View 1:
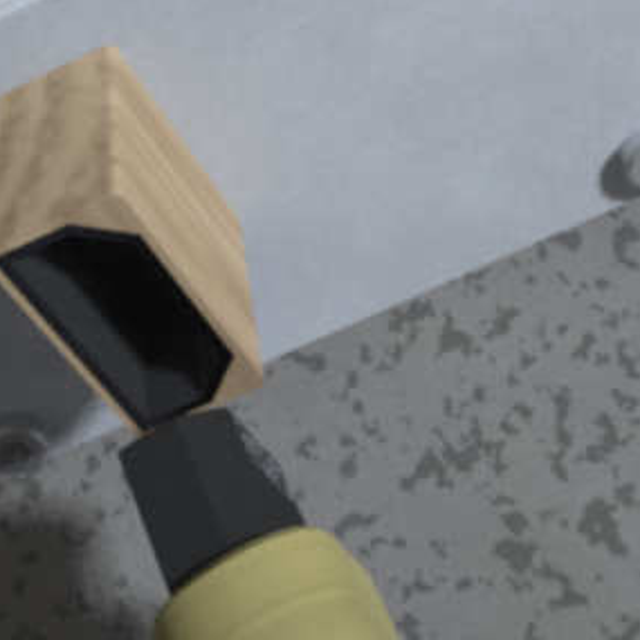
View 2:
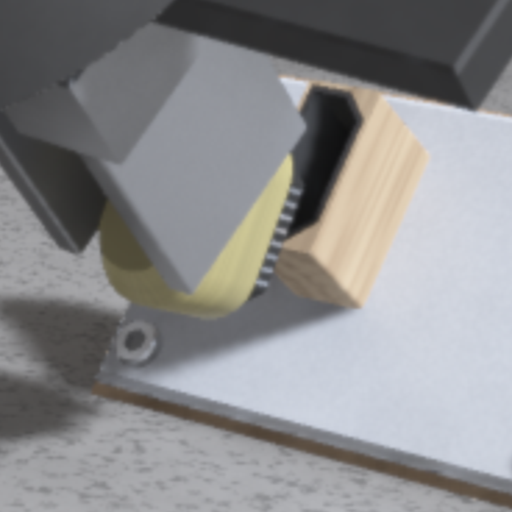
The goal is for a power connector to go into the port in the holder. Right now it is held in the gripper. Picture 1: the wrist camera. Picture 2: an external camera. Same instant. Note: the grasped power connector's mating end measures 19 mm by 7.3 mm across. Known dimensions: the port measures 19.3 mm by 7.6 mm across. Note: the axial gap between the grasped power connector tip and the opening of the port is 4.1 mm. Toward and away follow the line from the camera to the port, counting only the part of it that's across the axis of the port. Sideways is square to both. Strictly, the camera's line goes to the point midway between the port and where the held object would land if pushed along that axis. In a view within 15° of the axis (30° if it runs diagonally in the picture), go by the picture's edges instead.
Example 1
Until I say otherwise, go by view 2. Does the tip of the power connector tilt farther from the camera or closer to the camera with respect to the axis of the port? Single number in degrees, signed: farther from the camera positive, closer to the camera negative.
18.7

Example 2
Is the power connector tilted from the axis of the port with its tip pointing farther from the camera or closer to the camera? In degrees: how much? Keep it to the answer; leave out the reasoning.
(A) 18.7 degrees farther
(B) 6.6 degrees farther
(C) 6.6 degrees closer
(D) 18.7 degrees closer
A

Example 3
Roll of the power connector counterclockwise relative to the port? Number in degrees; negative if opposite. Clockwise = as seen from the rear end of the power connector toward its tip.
-5.2

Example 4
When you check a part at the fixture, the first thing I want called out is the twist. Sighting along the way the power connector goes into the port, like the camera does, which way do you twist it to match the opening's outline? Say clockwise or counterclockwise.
counterclockwise

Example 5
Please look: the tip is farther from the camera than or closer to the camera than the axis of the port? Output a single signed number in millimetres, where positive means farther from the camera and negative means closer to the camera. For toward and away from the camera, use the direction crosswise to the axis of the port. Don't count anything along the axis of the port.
-5.4

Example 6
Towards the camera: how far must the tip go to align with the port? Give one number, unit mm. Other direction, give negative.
-5.4
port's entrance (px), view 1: (129, 323)
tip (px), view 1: (207, 461)
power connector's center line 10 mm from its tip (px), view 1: (267, 603)
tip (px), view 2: (259, 229)
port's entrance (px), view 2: (309, 164)
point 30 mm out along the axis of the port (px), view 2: (197, 38)
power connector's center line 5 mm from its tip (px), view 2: (242, 224)
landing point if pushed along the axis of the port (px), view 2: (273, 244)
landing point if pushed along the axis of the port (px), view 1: (202, 411)

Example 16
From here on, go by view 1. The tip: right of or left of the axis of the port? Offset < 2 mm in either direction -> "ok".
right

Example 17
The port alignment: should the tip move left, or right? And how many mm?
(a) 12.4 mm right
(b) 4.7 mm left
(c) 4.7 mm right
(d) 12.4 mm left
b
